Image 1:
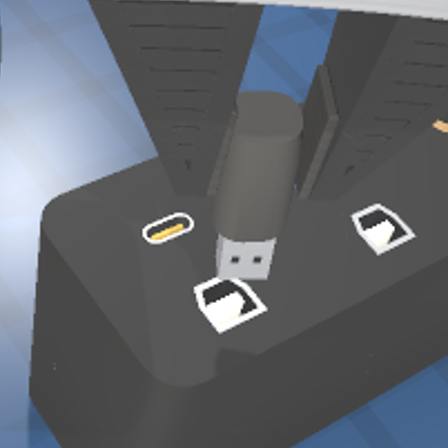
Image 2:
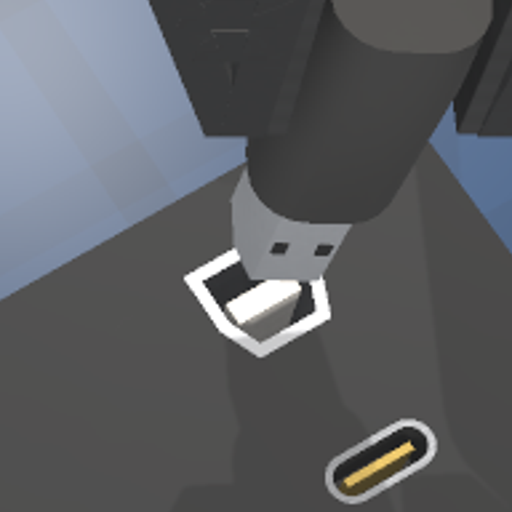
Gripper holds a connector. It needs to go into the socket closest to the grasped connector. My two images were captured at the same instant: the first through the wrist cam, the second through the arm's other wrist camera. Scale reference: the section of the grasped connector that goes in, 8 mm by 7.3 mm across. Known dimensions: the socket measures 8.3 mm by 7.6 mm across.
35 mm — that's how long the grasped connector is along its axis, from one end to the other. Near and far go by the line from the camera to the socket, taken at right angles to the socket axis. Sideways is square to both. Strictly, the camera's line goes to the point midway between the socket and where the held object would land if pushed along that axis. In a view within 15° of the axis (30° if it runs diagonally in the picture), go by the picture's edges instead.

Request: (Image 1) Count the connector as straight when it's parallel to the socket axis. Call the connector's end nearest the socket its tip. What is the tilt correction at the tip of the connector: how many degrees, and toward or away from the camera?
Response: 6° toward the camera
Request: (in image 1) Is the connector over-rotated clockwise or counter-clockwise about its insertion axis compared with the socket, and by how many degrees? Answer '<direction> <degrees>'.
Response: clockwise 30
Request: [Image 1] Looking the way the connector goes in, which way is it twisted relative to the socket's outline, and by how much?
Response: Clockwise, 30°
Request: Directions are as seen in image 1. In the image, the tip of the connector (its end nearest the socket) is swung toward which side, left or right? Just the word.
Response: right
